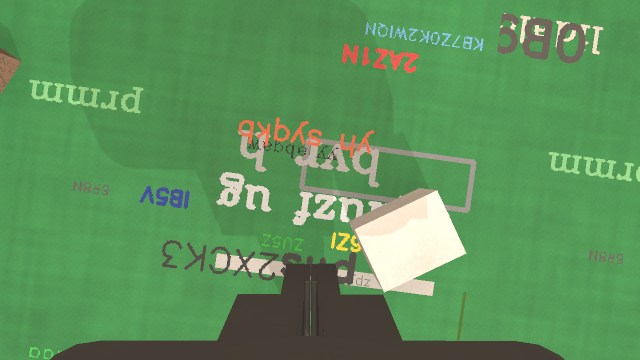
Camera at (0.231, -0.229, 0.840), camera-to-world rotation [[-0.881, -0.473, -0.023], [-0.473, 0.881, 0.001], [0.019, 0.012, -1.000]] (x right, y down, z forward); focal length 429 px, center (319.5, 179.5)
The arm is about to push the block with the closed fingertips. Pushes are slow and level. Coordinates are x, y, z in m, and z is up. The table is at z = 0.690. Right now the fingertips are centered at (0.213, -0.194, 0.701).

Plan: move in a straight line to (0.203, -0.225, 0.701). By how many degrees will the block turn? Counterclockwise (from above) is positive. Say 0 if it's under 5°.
-26

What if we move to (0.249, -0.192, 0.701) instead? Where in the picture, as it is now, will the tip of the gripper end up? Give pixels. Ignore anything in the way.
(208, 249)
